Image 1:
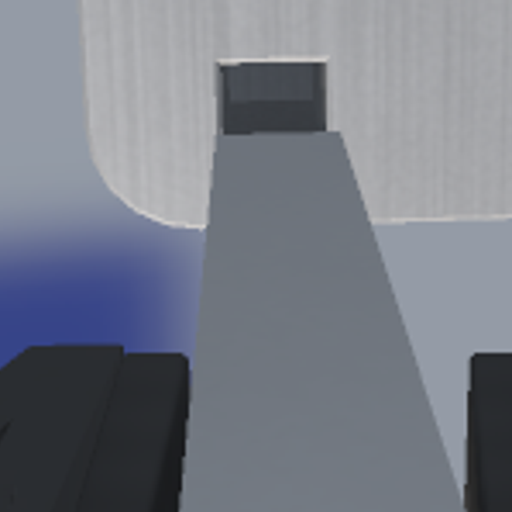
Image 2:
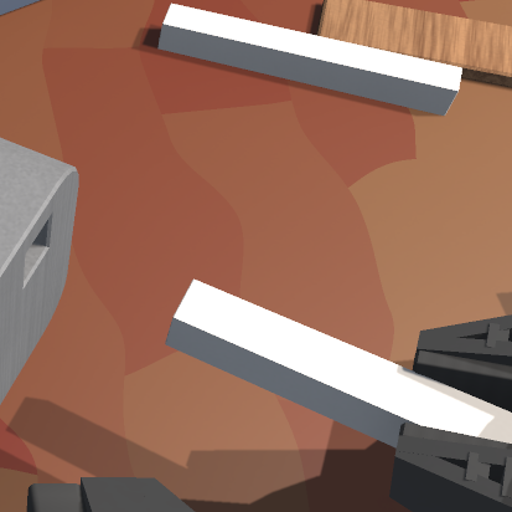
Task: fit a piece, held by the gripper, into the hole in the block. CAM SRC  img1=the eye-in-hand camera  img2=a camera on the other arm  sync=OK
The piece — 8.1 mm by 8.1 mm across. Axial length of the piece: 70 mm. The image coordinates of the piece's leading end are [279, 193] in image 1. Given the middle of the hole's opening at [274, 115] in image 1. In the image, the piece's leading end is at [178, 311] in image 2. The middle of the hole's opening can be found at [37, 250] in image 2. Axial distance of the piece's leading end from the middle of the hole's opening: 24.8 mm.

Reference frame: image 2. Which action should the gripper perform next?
It's lined up and straight, so slide it straight in.
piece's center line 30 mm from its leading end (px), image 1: [299, 394]
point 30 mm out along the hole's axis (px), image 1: [282, 221]
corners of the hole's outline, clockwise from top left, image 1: [220, 64], [326, 62], [327, 164], [223, 167]
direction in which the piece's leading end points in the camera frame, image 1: [-0.12, -0.22, 0.97]
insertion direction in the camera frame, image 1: [-0.11, -0.22, 0.97]
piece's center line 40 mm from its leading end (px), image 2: [438, 424]
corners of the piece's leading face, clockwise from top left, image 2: [193, 278], [184, 307], [164, 344], [172, 317]
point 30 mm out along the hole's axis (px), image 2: [210, 324]
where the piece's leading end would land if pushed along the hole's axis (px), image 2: [38, 251]
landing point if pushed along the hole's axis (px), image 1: [273, 111]
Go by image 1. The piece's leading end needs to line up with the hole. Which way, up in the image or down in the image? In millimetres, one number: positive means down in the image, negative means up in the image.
0.3
